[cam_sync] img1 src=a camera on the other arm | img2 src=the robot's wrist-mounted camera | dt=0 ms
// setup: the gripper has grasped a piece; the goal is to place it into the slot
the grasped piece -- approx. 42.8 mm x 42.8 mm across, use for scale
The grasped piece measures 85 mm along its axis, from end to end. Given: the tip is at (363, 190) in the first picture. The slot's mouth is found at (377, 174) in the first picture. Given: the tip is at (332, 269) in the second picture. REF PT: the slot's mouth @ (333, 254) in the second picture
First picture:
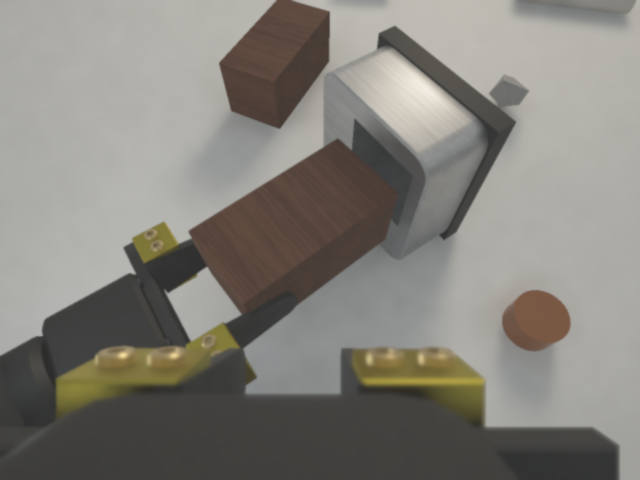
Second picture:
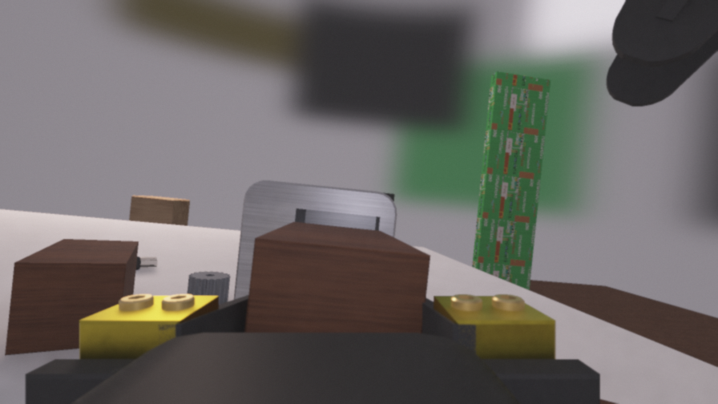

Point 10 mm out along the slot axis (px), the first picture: (361, 183)
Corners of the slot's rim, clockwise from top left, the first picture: (354, 117), (412, 176), (397, 226), (349, 173)
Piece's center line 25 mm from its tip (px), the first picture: (326, 216)
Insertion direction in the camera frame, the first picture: [0.83, -0.50, 0.27]
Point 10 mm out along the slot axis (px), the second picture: (332, 257)
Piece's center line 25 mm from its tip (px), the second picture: (333, 280)
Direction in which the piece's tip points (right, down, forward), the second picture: [-0.08, 0.00, 1.00]
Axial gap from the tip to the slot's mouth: 0.9 cm
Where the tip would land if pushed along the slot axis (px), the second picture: (334, 266)
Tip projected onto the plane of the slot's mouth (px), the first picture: (376, 182)
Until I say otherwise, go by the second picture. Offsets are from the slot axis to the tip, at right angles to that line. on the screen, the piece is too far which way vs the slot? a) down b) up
a
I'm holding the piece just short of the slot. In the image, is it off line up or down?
down
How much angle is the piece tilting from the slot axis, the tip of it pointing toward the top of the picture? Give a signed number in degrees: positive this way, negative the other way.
0
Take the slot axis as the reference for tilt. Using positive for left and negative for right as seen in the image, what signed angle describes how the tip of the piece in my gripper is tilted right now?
5°
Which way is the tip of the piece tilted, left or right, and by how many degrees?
Left, 5 degrees
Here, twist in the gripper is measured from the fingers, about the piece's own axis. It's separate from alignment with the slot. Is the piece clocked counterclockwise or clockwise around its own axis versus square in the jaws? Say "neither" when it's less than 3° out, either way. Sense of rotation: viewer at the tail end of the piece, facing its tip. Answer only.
Clockwise
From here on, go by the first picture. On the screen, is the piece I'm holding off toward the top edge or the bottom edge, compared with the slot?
bottom
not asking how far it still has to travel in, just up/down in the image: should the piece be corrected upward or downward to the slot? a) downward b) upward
b
